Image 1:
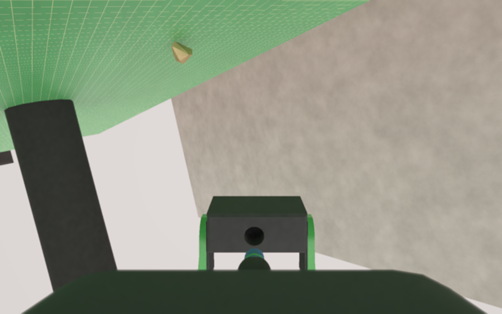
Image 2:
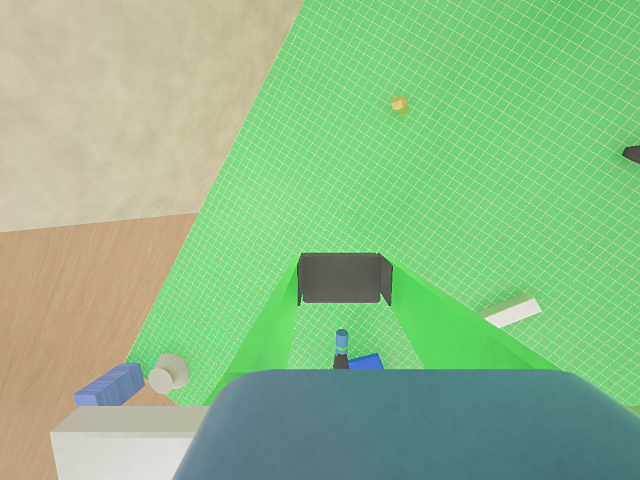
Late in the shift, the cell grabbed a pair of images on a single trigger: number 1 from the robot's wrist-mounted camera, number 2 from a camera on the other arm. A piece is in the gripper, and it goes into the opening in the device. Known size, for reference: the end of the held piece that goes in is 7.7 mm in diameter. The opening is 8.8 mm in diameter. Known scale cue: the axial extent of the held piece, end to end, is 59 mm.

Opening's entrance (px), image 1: (254, 236)
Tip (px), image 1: (254, 257)
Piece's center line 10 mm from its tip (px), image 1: (254, 265)
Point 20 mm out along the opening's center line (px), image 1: (254, 256)
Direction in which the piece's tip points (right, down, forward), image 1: [0.00, 0.00, 1.00]
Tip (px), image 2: (342, 332)
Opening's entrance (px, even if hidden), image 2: (342, 299)
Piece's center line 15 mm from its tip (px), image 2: (341, 353)
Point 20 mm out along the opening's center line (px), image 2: (342, 330)
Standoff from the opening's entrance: 21.0 mm
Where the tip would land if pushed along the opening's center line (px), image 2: (342, 298)
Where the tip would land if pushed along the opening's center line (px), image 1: (254, 235)
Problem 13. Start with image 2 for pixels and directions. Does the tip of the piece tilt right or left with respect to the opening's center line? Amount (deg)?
1° right
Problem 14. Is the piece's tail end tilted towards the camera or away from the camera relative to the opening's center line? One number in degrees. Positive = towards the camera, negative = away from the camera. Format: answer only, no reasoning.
-11
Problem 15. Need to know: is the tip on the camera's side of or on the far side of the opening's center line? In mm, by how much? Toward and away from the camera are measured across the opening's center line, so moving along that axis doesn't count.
0.1 mm to the far side
